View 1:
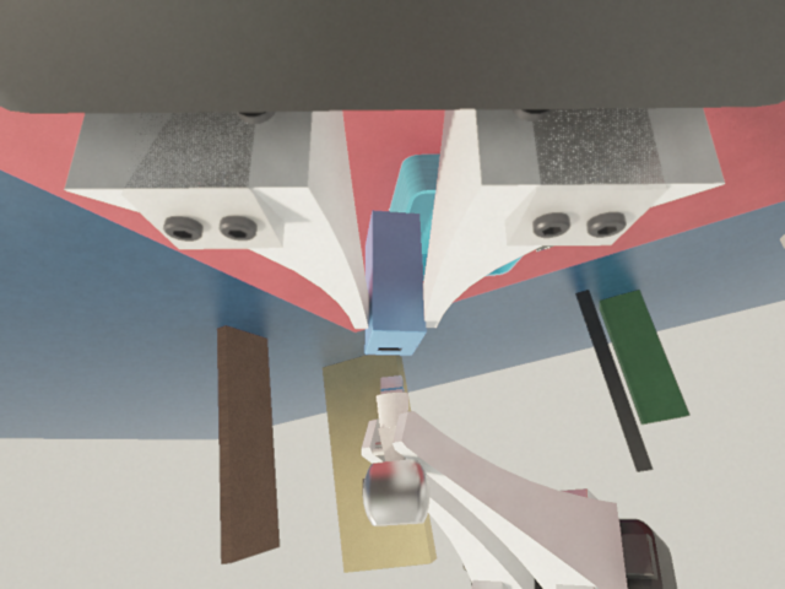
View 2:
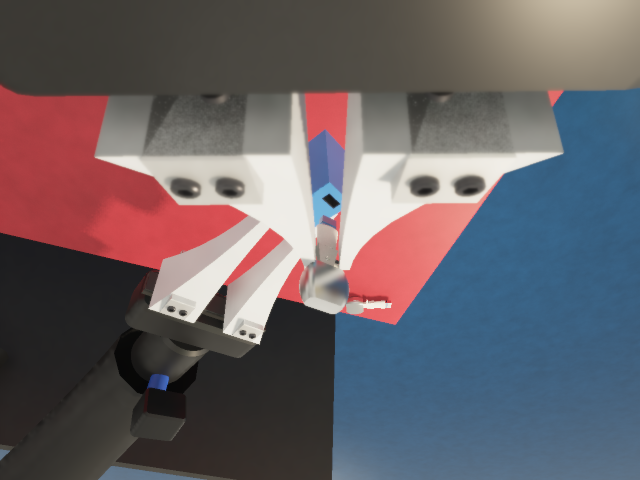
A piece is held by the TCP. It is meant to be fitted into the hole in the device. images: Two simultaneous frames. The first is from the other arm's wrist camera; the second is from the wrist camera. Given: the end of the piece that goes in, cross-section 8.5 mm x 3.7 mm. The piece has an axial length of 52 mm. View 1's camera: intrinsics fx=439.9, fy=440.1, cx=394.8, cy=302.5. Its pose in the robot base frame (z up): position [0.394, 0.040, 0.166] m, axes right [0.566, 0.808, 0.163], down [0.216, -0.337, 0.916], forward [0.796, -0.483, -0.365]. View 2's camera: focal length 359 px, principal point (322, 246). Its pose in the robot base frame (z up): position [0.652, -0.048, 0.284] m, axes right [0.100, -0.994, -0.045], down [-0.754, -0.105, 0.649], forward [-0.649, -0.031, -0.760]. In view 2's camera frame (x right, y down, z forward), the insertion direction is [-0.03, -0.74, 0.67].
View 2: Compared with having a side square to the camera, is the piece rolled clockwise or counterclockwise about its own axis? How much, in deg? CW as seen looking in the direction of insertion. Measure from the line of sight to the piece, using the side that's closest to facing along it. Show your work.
Across its tip, its midline runs from (321, 216) to (334, 222)
Square to the camera, that would run from (320, 219) to (335, 220)
So it's rolled about 29° clockwise
Answer: 29° clockwise

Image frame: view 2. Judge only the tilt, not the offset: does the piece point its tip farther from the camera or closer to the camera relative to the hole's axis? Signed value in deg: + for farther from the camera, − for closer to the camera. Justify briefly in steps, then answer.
If it were straight, the piece would be seen about 43° from end-on
It's seen about 47° from end-on
Its back end leans 47 - 43 = 4° farther from the camera, so its tip points closer to the camera
Answer: -4

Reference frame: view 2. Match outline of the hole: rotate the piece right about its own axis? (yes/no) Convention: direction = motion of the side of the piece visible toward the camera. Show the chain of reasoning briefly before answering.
Across its tip, its midline runs from (321, 216) to (334, 222)
Matched to the hole, that would run from (323, 215) to (332, 223)
So it's rolled about 19° left
Answer: Yes

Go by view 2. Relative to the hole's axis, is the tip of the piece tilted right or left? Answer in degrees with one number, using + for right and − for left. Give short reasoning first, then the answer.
Tip at (328, 219)
50 mm back along its center line: (323, 301)
If it were straight, that would be at (332, 297)
The difference has a component of 9.7 px left
At about 2.26 px/mm, that's 9.7 / 2.26 = 4.3 mm
Its back end leans asin(4.3 / 50) = 5° that way, so its tip points right
Answer: +5

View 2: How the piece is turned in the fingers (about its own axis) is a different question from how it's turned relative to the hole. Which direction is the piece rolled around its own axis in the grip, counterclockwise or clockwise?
Clockwise

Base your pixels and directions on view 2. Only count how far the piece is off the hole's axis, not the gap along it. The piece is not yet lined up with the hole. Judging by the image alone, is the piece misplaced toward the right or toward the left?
Toward the left
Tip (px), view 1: (391, 378)
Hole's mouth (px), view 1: (389, 349)
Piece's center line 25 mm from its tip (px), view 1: (394, 442)
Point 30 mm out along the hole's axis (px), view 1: (391, 423)
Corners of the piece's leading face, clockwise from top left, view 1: (381, 377), (401, 375), (402, 378), (382, 380)
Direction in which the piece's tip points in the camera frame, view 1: [-0.04, -0.87, 0.50]
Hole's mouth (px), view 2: (331, 201)
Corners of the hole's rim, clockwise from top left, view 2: (322, 198), (329, 194), (339, 203), (333, 208)
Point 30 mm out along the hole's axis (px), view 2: (334, 240)
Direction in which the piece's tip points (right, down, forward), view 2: [0.05, -0.78, 0.63]
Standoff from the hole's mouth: 13.0 mm
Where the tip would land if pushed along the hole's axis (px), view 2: (327, 203)
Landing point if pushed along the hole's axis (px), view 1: (391, 347)

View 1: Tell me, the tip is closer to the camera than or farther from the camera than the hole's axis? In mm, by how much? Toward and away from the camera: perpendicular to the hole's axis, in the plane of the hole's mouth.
2.8 mm closer

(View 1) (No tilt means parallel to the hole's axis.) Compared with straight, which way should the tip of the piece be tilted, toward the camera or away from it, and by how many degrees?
Toward the camera, 6°

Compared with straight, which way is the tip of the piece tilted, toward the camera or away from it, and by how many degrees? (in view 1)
Away from the camera, 6°
